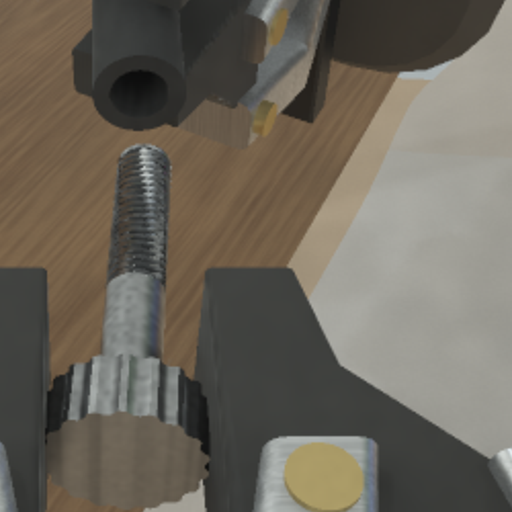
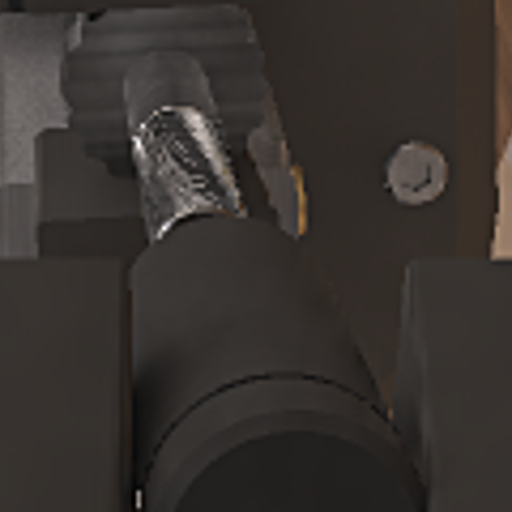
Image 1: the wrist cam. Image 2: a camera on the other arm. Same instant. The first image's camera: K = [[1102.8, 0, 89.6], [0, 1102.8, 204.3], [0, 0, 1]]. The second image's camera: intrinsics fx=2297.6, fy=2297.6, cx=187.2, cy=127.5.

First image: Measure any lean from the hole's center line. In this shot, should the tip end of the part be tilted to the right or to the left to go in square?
It should be tilted to the left.
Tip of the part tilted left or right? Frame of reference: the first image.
Right
